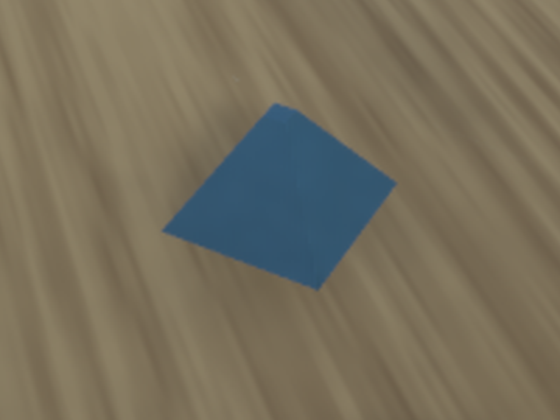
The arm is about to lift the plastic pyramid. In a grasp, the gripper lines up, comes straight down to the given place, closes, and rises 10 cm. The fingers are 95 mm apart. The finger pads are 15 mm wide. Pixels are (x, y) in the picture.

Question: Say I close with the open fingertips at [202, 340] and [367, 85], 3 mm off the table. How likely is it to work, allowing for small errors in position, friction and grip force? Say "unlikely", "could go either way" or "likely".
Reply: could go either way
